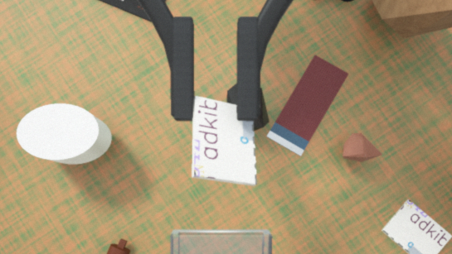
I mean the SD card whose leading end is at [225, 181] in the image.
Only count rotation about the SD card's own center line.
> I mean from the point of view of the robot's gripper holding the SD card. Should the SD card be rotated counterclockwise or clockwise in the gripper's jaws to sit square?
Clockwise
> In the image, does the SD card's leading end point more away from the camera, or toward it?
Toward
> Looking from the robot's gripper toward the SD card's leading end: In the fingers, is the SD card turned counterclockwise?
Yes
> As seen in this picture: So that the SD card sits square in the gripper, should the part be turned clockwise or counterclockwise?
Counterclockwise
